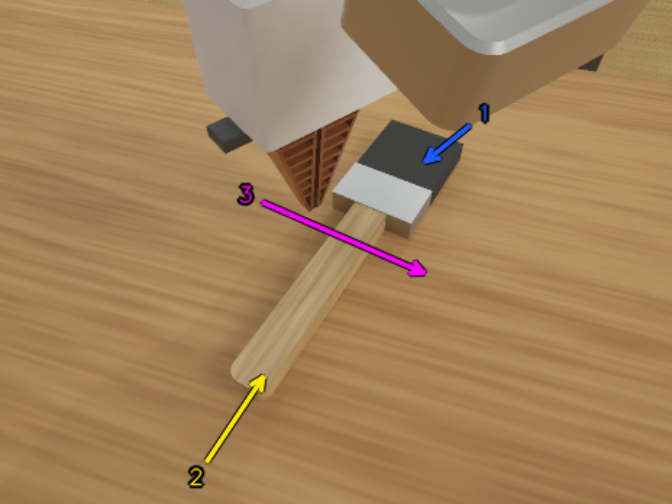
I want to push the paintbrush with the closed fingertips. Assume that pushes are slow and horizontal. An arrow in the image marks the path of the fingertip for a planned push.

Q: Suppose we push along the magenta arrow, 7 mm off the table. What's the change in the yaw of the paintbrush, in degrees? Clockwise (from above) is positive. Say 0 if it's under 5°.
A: -36
